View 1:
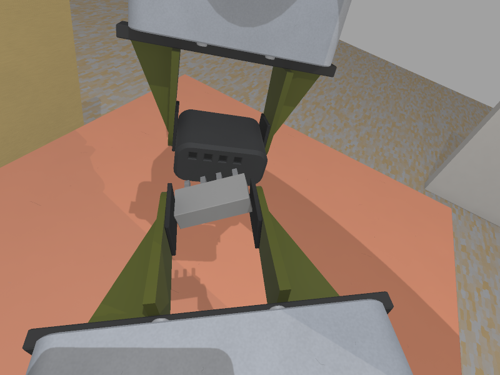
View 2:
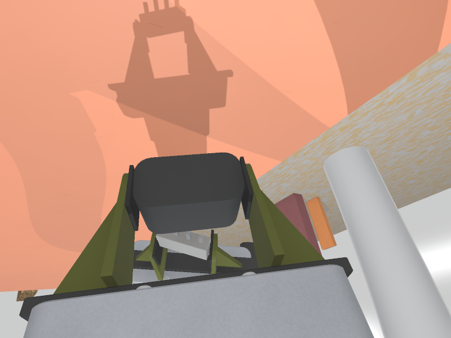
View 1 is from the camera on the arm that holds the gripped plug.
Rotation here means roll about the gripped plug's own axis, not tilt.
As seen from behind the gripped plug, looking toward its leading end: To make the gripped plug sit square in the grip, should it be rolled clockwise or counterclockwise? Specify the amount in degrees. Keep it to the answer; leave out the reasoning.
13° clockwise
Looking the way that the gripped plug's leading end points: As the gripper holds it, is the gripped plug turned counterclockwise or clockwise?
Counterclockwise
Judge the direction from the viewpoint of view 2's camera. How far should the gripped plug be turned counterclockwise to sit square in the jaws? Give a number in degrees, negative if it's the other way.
13
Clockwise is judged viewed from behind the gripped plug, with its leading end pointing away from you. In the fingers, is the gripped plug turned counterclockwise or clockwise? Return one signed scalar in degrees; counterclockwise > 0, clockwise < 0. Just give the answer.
13
